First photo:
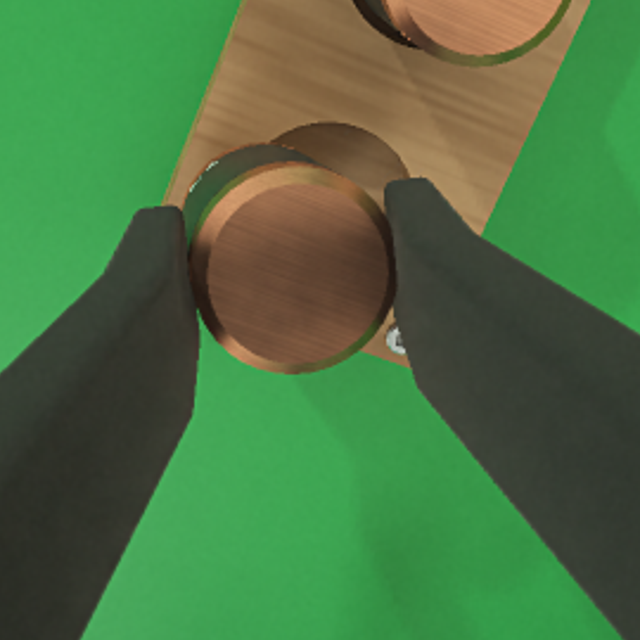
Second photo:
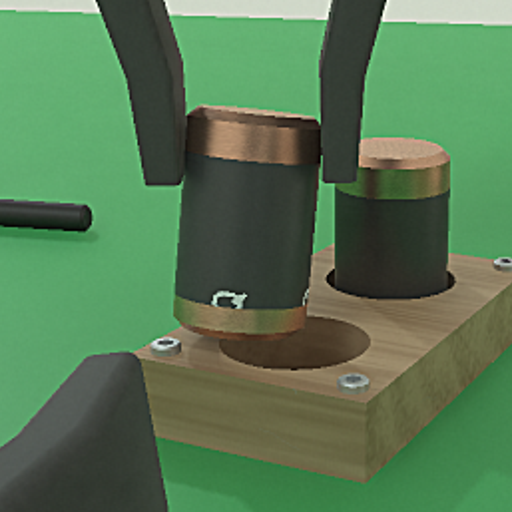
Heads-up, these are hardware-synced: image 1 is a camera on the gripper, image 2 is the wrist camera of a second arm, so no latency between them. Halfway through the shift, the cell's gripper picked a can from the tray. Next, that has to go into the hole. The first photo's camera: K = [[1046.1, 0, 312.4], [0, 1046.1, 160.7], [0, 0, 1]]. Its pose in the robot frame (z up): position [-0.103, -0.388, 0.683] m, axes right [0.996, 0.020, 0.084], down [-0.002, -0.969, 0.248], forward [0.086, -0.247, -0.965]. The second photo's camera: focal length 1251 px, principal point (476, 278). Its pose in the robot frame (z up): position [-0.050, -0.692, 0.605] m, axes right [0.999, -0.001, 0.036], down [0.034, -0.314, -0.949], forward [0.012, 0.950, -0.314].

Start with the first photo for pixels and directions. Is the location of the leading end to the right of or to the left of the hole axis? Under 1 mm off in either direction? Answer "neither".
left
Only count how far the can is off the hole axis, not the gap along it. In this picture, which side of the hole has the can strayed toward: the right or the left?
It has strayed toward the left.
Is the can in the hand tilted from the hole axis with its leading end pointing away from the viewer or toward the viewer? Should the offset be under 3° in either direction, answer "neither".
away
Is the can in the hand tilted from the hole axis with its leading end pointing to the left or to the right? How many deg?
6° left
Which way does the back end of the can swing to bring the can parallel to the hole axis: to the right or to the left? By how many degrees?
6° left
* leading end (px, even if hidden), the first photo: (259, 221)
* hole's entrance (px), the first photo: (326, 210)
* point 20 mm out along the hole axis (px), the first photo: (338, 248)
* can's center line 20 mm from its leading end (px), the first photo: (274, 241)
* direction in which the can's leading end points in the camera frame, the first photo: [-0.16, -0.09, 0.98]
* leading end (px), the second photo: (239, 327)
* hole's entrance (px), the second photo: (295, 341)
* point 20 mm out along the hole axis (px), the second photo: (294, 251)
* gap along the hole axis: 3 mm
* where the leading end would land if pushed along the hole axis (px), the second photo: (239, 341)
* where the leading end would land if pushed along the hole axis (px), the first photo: (259, 216)
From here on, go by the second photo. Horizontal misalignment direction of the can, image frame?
left
